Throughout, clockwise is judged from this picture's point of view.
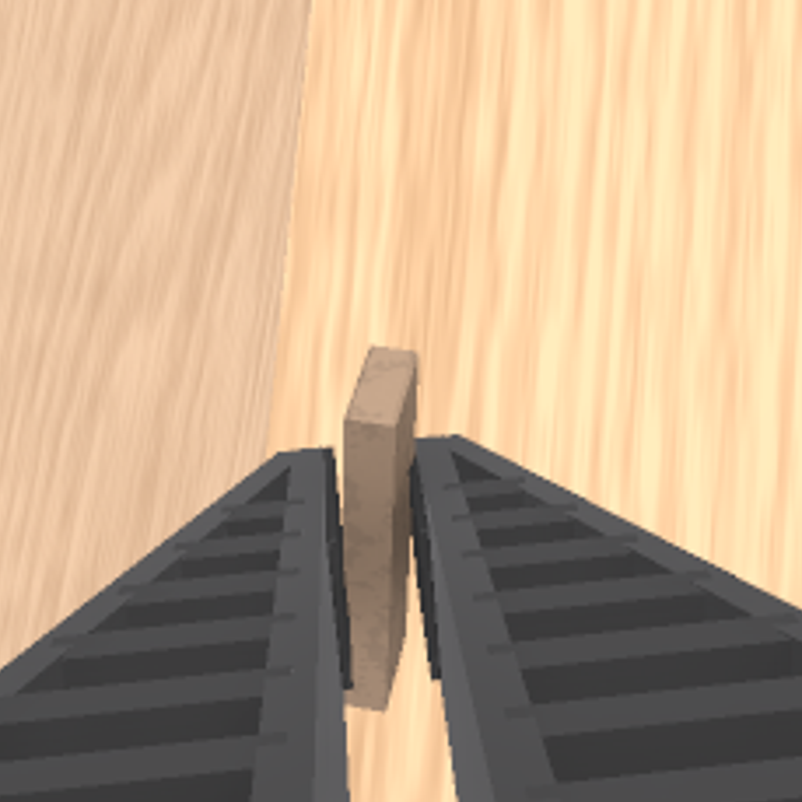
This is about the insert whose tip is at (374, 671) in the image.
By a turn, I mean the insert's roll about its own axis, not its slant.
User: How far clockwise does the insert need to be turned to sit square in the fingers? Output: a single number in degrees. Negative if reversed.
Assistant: -16
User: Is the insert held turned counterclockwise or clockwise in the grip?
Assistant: clockwise
